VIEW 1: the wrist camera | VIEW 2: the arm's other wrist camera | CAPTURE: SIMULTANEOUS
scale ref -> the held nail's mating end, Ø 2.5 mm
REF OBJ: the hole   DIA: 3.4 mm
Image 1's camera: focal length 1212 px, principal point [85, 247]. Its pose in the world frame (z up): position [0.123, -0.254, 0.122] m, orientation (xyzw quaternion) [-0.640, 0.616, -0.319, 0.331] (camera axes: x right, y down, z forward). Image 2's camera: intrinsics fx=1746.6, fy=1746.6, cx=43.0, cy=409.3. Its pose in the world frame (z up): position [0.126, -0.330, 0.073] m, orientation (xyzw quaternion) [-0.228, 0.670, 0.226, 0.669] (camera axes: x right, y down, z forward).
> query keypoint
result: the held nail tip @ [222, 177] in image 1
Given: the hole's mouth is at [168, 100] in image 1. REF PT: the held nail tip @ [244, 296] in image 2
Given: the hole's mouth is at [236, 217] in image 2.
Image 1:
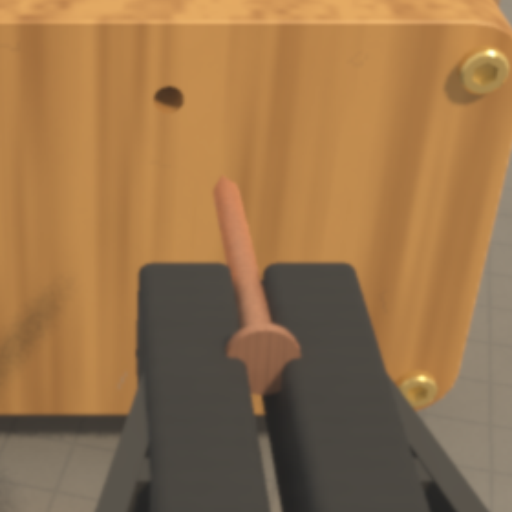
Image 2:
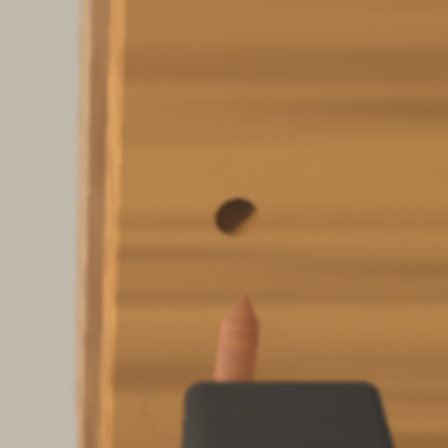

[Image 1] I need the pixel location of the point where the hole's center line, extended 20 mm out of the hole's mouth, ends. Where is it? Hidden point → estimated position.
[180, 198]
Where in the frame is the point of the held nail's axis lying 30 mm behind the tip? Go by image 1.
[256, 331]
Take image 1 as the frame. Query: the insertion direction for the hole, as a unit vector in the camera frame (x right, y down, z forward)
[0.00, -0.58, 0.82]
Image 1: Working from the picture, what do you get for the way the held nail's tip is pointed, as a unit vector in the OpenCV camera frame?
[0.02, -0.44, 0.90]
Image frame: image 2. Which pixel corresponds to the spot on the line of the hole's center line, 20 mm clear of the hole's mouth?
[263, 360]
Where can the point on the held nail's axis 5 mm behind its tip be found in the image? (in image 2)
[239, 336]
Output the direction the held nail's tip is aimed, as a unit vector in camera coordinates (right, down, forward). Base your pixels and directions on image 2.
[0.16, -0.58, 0.80]
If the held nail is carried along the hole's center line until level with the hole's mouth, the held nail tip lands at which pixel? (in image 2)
[221, 169]
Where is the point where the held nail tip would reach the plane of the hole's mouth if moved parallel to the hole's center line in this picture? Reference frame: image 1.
[207, 88]
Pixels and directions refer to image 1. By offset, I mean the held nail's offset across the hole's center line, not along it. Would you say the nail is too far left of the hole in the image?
No
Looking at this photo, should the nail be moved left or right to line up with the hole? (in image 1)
It should be moved left.
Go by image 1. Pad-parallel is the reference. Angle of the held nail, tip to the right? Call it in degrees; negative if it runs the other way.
0.9
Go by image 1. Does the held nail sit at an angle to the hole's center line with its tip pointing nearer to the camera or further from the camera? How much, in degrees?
further, 9.1 degrees
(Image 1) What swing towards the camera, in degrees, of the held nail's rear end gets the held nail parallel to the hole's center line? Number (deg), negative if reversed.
-9.1
